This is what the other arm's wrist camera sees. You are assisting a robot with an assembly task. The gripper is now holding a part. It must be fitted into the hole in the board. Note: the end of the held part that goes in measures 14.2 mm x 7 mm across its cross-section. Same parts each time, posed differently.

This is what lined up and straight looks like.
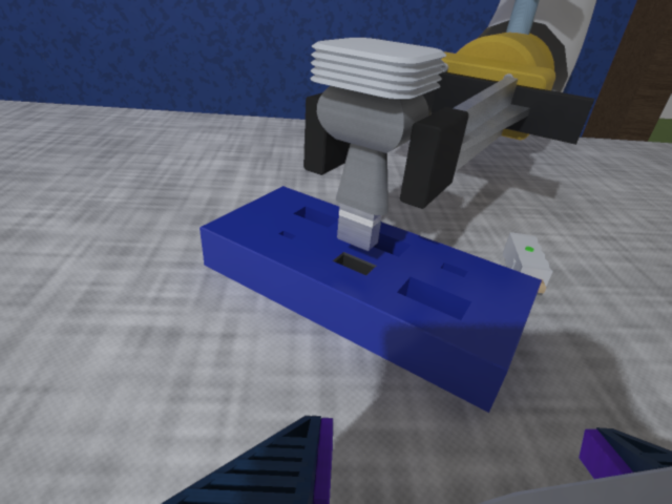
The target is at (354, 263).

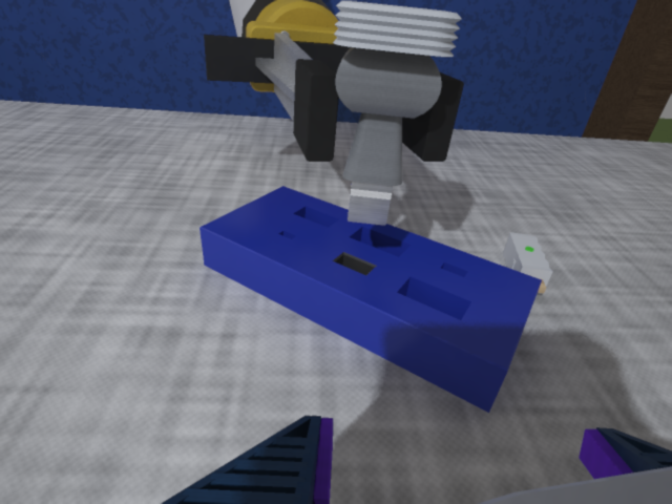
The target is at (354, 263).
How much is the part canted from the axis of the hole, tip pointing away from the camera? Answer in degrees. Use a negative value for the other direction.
-1
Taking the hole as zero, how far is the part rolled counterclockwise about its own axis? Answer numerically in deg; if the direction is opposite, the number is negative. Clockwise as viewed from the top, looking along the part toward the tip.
29
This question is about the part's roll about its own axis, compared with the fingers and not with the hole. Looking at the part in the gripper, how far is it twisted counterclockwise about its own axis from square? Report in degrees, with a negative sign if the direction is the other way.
-18
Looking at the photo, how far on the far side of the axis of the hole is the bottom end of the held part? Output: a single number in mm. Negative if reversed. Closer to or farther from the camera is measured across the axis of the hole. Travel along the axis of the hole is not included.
-0.6
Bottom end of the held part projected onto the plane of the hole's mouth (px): (360, 265)

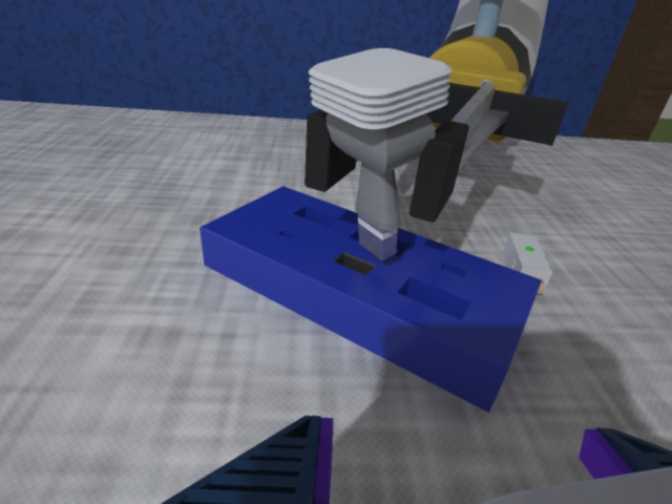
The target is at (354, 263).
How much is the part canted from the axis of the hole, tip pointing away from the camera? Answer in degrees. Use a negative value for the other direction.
7
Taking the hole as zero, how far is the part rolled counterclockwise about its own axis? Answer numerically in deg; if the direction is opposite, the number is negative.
-21
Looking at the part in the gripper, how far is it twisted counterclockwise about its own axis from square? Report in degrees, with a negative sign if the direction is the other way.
-28
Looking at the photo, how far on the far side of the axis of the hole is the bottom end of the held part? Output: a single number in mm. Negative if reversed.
1.6
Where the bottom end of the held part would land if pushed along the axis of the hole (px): (374, 263)

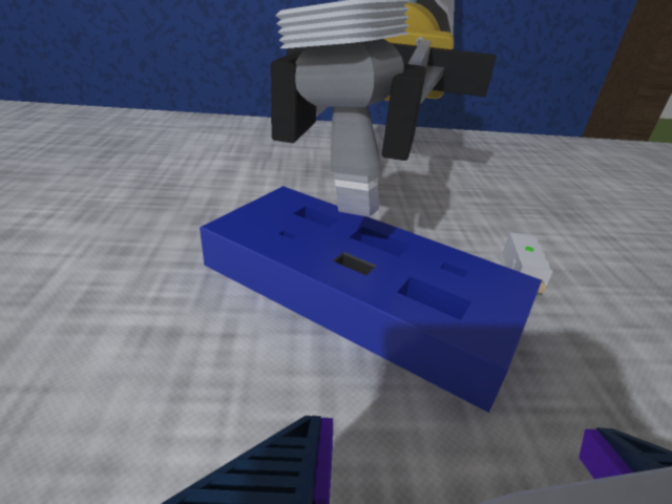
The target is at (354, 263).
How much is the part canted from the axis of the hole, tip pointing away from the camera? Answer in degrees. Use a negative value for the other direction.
-4
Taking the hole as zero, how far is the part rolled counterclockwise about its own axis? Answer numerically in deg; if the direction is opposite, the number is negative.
-2
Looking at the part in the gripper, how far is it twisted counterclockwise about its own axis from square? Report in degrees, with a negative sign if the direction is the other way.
-21
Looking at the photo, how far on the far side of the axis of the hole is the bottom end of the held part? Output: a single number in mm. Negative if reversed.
4.8
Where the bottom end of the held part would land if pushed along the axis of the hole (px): (353, 256)

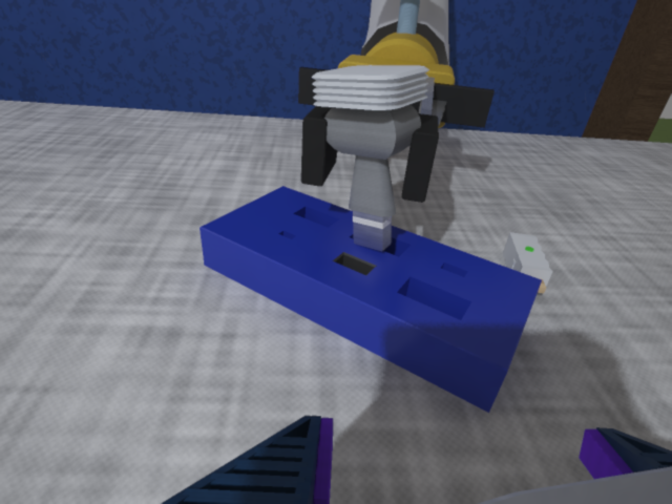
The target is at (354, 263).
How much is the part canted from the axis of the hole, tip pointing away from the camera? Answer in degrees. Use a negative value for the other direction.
-4
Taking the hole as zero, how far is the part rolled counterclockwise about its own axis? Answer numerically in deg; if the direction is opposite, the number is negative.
-3
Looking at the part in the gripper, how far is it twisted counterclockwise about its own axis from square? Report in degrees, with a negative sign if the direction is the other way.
-24
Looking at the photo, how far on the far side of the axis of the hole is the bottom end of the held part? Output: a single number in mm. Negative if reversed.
13.6
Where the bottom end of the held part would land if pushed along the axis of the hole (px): (371, 247)

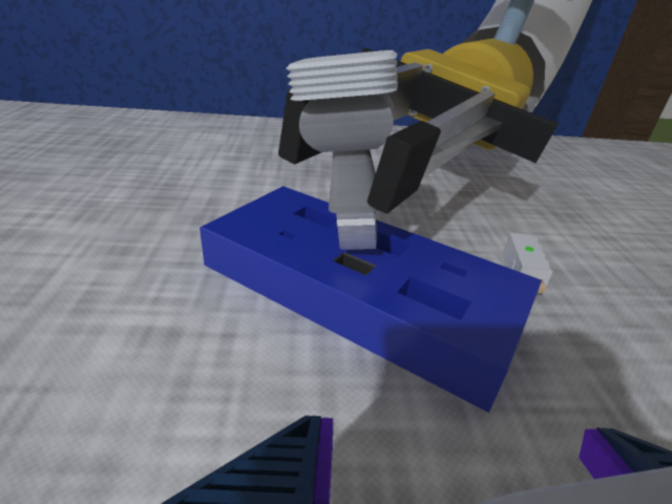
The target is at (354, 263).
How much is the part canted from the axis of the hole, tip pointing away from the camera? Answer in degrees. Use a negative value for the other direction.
-5
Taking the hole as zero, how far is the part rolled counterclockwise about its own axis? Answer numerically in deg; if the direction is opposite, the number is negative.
25
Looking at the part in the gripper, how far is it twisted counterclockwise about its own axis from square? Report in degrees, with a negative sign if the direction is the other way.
25
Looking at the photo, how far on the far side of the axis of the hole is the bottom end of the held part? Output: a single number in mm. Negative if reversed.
3.1
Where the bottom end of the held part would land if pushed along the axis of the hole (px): (357, 259)

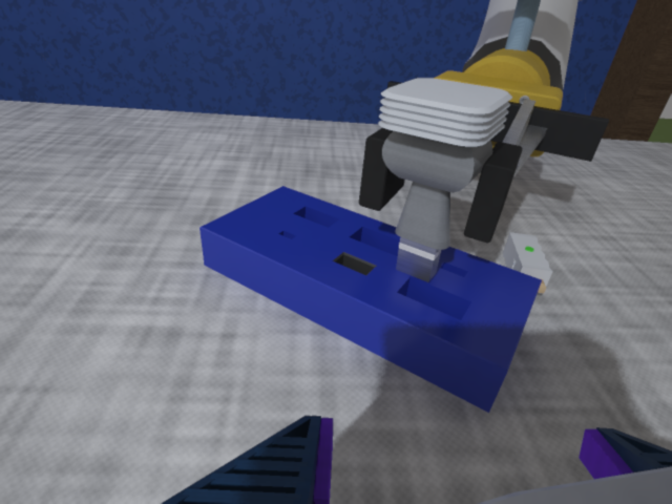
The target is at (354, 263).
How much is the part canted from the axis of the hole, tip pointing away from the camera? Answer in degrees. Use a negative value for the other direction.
1
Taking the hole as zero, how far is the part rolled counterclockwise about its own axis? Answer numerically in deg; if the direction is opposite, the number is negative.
-1
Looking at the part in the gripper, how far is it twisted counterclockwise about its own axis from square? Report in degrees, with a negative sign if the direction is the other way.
-7
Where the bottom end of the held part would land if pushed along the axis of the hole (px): (415, 272)
